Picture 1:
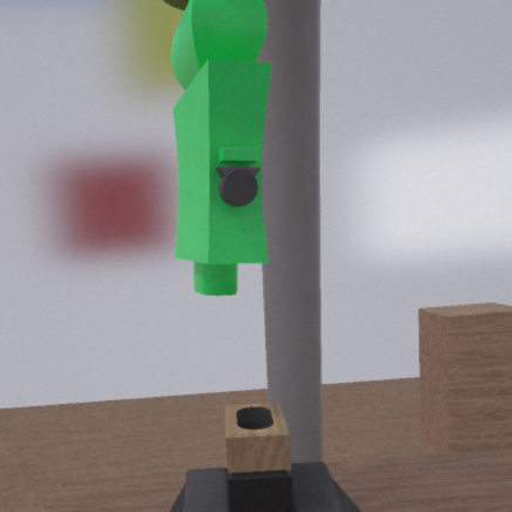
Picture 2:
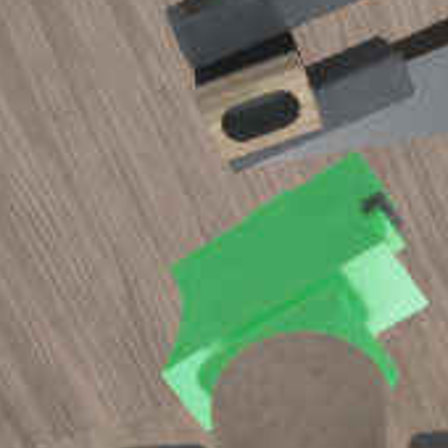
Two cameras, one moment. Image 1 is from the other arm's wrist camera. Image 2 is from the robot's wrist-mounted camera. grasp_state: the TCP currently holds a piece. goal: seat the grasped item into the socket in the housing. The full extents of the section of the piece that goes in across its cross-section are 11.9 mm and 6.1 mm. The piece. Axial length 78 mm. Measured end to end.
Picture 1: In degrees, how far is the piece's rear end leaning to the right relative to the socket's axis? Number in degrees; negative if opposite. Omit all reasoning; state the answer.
4

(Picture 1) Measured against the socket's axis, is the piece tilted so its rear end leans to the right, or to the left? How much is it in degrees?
4° right

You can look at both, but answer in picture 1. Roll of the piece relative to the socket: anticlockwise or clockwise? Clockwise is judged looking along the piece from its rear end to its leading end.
anticlockwise

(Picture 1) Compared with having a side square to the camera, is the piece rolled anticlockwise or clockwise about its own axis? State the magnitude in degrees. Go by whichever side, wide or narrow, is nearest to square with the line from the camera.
14° anticlockwise

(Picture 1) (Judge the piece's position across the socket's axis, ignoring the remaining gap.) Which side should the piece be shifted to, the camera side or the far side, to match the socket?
The camera side, 1.2 mm.

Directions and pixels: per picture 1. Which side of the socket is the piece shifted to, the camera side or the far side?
The far side, 1.2 mm.
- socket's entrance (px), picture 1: (254, 417)
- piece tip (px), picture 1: (215, 292)
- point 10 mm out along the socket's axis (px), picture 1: (251, 362)
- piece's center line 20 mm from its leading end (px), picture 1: (215, 171)
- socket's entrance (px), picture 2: (260, 116)
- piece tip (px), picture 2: (278, 218)
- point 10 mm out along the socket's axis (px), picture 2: (266, 143)
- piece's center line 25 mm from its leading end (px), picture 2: (288, 307)
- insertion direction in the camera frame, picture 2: [0.00, -0.44, 0.90]
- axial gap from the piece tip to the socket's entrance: 22.4 mm
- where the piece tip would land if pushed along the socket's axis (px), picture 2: (264, 149)
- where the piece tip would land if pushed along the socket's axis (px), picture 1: (224, 416)

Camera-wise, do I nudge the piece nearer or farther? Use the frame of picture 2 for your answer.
nearer

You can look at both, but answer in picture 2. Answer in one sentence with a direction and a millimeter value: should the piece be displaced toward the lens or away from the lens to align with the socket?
It should be displaced 5.5 mm toward the lens.
